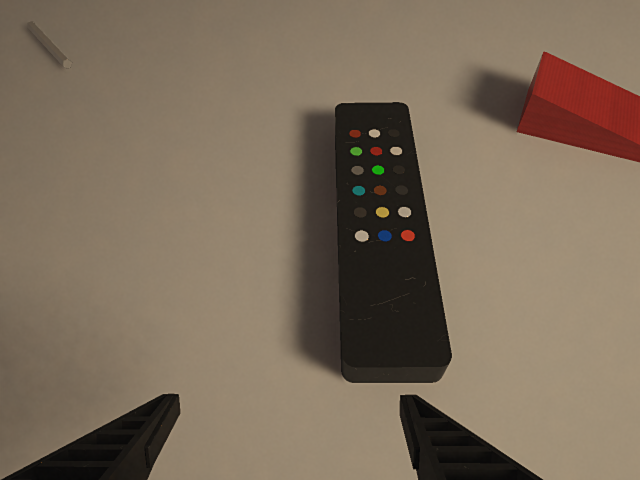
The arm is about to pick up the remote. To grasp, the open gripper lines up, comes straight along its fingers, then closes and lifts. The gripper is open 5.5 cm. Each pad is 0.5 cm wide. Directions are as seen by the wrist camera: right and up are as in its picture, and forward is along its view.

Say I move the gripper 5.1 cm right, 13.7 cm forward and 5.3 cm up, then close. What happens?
A finger hits the remote on the way in.
